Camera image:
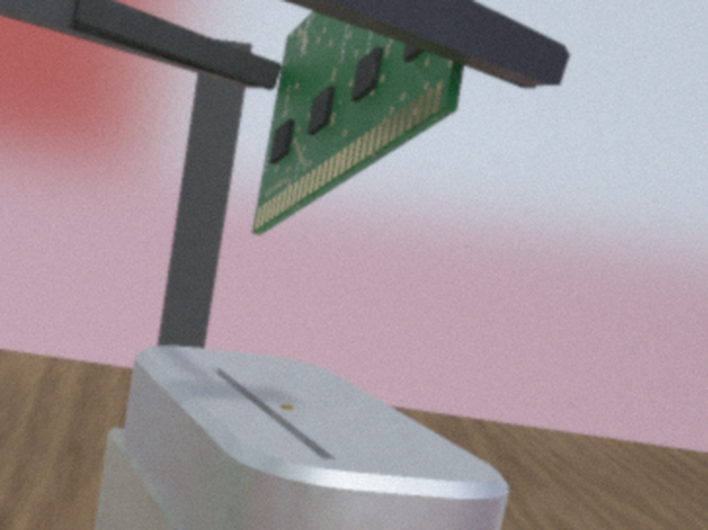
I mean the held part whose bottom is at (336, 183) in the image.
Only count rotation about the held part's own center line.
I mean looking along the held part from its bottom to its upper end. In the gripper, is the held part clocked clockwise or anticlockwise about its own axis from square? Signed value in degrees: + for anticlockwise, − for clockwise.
11.0
